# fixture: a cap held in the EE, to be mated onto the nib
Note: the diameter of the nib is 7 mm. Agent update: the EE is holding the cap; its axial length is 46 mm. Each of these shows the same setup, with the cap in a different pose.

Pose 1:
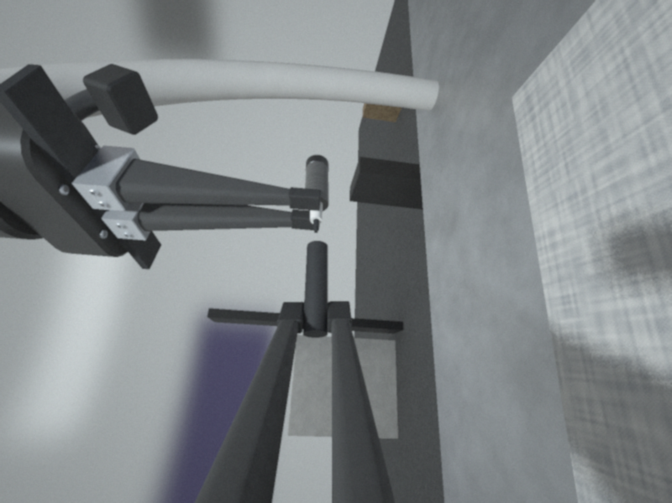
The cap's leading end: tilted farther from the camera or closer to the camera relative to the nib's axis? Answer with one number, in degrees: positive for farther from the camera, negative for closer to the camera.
-4
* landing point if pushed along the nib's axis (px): (317, 233)

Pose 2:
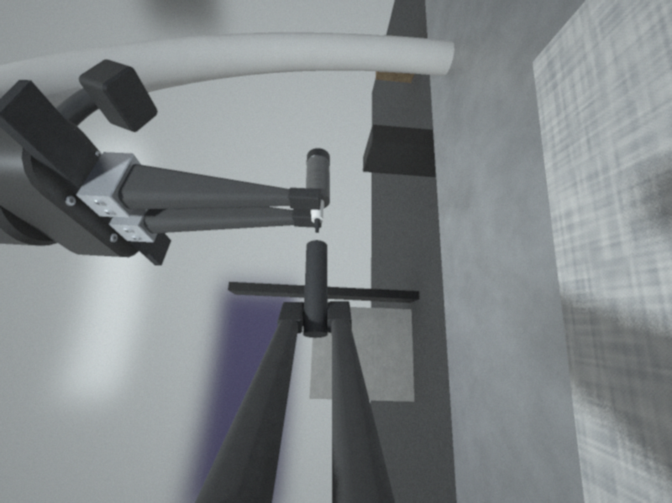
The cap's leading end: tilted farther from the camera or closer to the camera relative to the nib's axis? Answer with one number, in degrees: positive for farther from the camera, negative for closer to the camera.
0
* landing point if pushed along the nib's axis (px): (317, 232)

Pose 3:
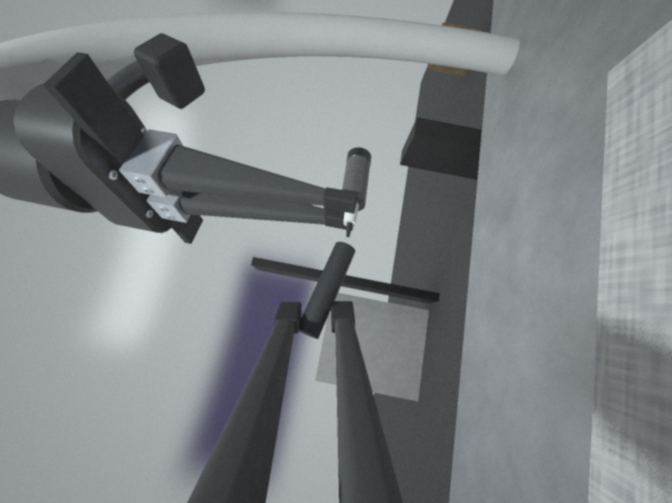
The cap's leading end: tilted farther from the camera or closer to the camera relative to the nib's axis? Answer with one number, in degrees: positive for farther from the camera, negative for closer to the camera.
-5
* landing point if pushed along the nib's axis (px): (347, 236)

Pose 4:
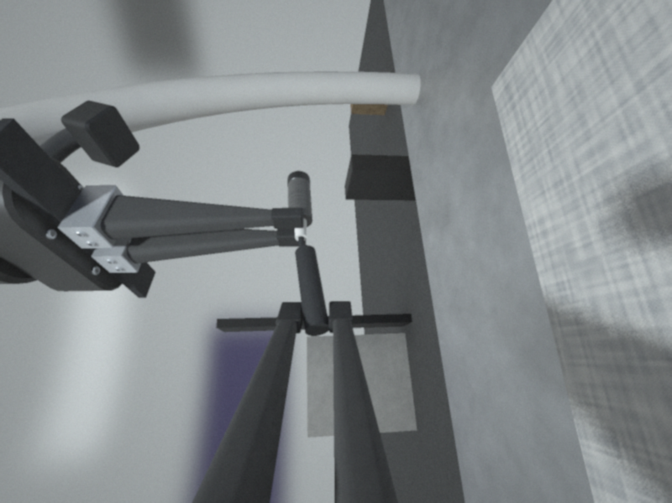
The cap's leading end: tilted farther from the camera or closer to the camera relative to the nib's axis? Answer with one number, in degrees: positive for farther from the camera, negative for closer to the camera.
6
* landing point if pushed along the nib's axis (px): (305, 248)

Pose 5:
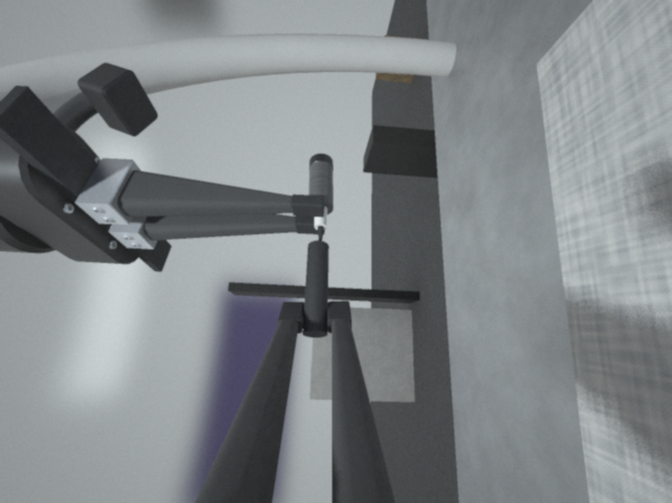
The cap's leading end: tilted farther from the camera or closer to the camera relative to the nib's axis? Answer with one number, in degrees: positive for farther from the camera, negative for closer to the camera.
1
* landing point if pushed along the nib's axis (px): (318, 241)

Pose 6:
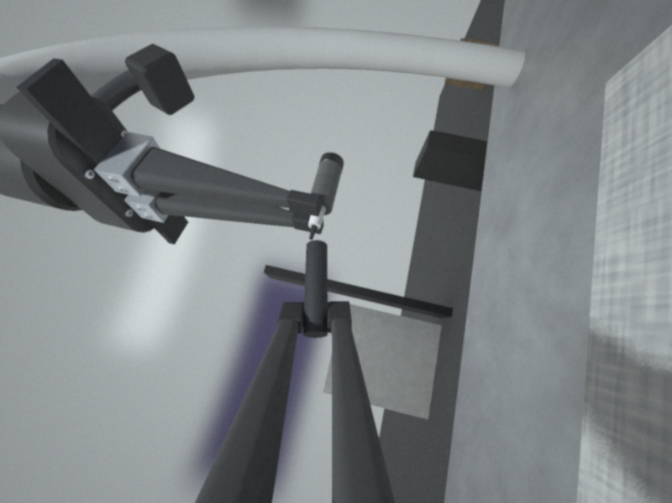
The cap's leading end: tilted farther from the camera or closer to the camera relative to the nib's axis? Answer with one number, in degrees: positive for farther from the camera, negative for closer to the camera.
3
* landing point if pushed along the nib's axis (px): (317, 242)

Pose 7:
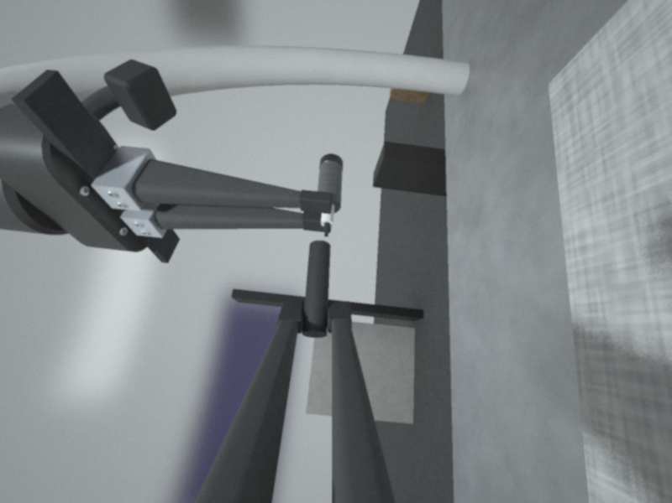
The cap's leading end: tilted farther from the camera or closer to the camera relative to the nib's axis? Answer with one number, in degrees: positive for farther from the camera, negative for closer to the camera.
-2
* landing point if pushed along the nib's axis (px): (320, 236)

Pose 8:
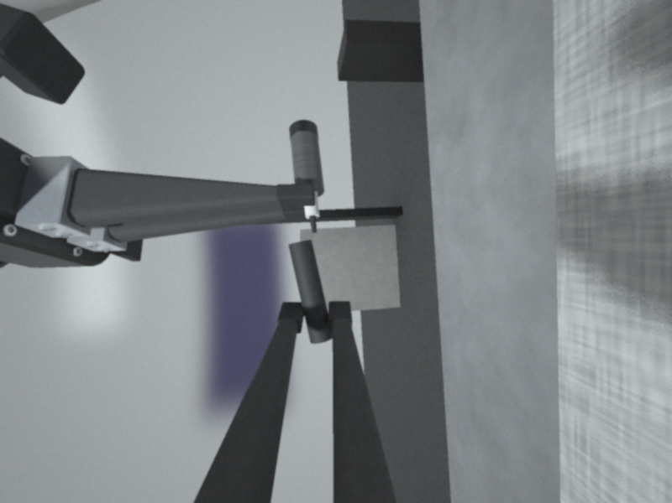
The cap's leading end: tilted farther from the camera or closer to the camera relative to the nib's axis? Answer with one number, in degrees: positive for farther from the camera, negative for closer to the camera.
-14
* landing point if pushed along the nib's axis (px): (299, 234)
